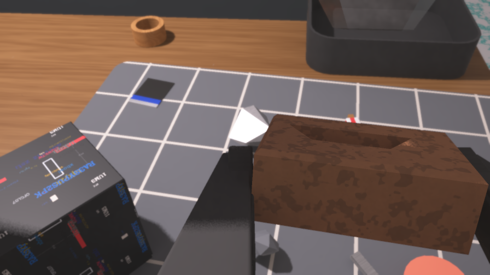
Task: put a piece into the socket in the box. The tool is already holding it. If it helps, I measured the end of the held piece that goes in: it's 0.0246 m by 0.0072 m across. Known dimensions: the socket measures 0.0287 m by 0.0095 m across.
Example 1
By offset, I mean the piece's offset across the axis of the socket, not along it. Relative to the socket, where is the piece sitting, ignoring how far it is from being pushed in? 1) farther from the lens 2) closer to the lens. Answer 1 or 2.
1
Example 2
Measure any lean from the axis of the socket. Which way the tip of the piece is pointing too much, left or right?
It points too much to the right.
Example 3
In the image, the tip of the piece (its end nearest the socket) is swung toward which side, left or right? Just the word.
right
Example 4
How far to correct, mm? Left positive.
1.5 mm
